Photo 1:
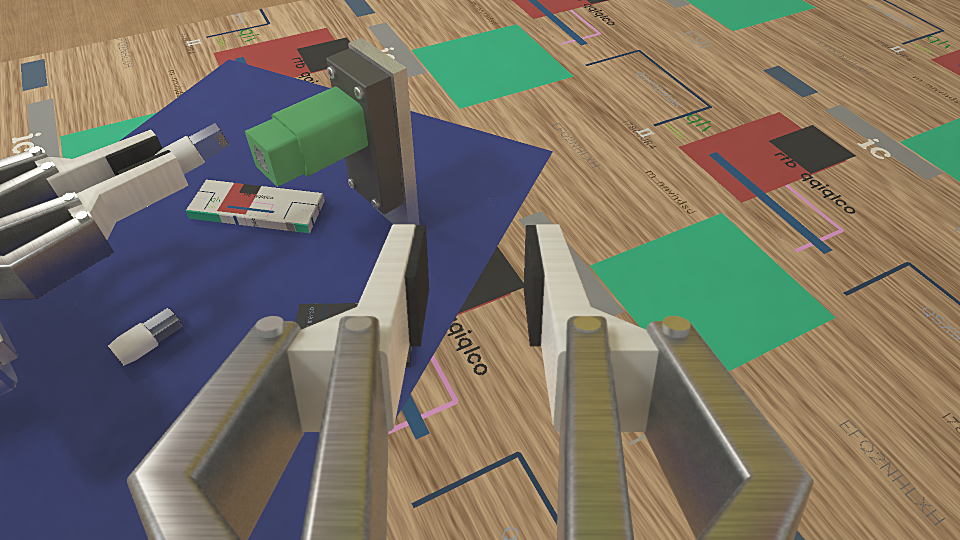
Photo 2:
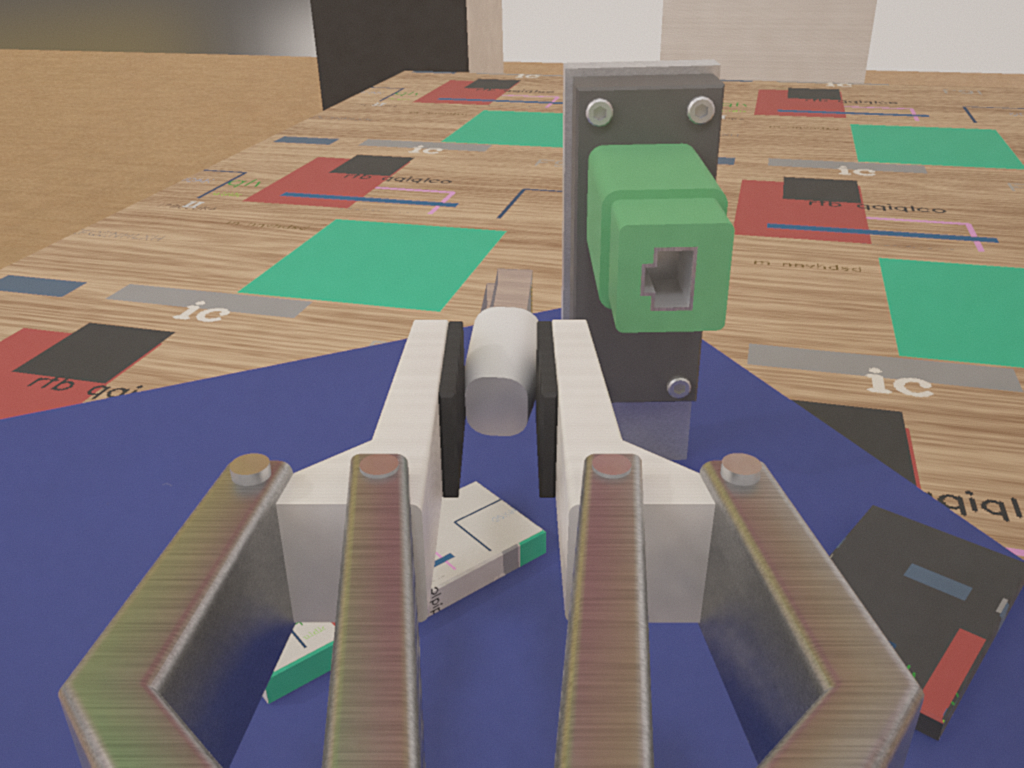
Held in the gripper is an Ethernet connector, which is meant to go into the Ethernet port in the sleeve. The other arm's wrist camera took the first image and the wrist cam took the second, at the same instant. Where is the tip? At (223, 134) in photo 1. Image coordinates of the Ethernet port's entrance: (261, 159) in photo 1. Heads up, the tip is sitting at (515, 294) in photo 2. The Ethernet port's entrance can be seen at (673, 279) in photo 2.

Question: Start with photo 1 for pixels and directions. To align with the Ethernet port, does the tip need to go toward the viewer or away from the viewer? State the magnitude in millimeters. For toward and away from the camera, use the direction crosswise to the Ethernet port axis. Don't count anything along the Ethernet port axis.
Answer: 25.3 mm toward

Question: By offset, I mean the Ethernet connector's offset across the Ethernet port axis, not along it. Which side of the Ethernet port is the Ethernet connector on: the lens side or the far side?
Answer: the far side

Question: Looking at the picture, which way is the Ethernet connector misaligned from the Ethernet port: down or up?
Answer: Up

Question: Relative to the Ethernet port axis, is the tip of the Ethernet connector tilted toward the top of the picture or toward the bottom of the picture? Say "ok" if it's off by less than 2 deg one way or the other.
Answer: up

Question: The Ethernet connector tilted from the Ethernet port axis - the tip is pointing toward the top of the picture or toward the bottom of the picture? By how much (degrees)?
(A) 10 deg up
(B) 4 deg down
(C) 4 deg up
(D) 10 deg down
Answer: C

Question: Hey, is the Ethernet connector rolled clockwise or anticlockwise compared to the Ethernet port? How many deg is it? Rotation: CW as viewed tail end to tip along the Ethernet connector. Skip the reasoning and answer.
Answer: 1 deg clockwise

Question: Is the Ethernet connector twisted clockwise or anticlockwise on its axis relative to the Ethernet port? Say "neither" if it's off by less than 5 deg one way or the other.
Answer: neither

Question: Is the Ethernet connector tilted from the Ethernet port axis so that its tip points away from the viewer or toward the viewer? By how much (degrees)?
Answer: 10 deg toward

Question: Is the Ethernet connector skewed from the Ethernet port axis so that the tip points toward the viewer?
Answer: yes

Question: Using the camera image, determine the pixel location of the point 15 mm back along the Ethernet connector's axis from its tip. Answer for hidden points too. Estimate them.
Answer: (196, 149)

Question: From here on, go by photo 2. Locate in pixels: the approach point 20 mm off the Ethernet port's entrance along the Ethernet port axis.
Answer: (691, 322)

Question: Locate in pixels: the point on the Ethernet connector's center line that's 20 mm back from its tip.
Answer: (505, 355)

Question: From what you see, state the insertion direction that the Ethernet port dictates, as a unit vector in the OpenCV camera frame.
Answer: [0.01, -0.48, 0.88]

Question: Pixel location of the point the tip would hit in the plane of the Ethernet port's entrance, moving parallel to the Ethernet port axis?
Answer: (515, 285)

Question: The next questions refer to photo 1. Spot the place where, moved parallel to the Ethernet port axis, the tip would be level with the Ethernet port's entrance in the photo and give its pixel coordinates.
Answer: (230, 131)

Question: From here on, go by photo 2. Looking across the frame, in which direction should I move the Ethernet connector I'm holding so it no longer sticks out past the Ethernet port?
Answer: To the right.

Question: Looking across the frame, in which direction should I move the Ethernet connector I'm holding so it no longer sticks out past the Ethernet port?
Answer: To the right.
